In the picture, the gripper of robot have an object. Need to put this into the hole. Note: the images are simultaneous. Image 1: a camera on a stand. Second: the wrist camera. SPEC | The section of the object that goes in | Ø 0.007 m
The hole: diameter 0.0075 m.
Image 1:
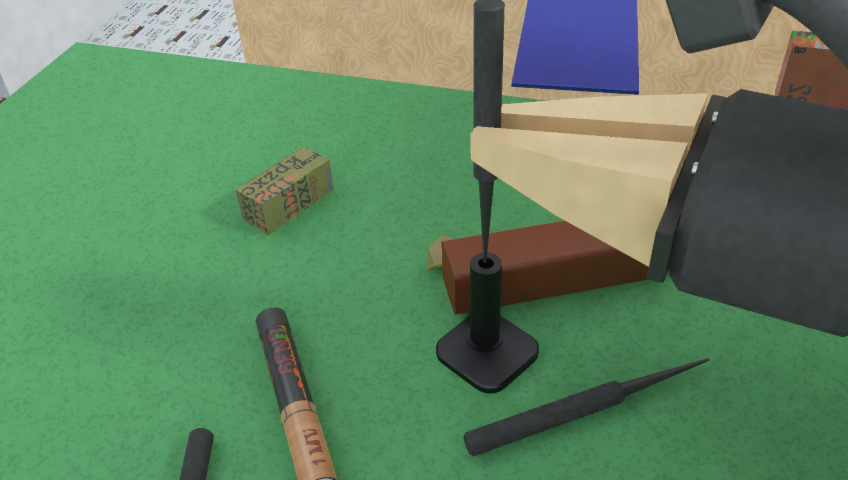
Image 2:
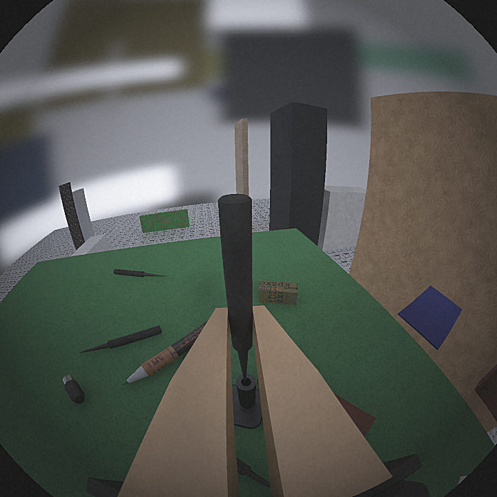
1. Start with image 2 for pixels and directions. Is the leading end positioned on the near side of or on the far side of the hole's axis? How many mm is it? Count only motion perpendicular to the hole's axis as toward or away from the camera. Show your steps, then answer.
Image 2: leading end at [245, 380], hole at [246, 381]
Image 1: leading end at [485, 261], hole at [486, 263]
Let g be the gap along the axis, d the offset away from image 2's camera, and s the offset to the right in image 2
s ≈ -0.7 mm
In image 2 it looks 0.8 mm out along the axis: 0.41 g + 0.91 d + 0.01 s = 0.8
In image 1 it looks 0.7 mm out along the axis: 0.73 g + 0.26 d + 0.64 s = 0.7
Solving: g = 1.5 mm, d = 0.2 mm
So: 0.2 mm to the far side

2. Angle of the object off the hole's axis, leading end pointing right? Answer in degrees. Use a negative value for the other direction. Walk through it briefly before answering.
Leading end at [245, 380]
50 mm back along its center line: [242, 344]
If it were straight, that would be at [242, 344]
The difference has a component of 0.0 px right
At about 1.82 px/mm, that's 0.0 / 1.82 = 0.0 mm
Its rear end leans asin(0.0 / 50) = 0° that way
So: 0
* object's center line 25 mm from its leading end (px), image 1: [485, 220]
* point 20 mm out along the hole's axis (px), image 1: [486, 230]
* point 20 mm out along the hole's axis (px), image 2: [245, 370]
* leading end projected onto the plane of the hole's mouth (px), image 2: [245, 381]
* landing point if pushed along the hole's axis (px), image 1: [484, 264]
